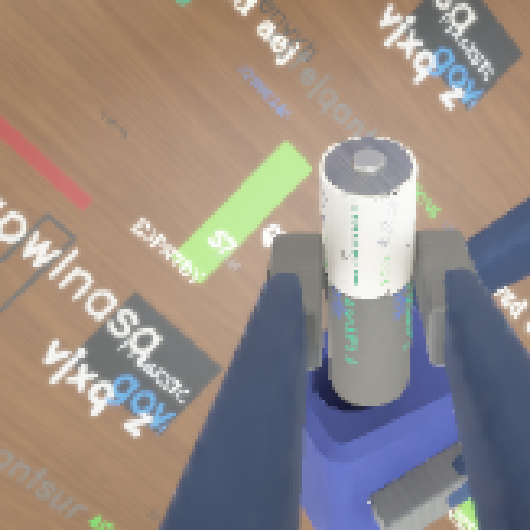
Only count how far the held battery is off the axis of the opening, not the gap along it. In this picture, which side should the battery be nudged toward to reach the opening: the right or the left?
It should be nudged toward the left.
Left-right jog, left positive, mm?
3.2 mm
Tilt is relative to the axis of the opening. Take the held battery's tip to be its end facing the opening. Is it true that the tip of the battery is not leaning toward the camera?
Yes
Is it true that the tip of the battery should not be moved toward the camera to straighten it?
No
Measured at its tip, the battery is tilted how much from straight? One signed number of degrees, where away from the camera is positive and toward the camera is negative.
+2.1°
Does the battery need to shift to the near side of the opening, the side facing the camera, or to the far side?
far
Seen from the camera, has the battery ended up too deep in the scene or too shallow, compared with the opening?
Too shallow
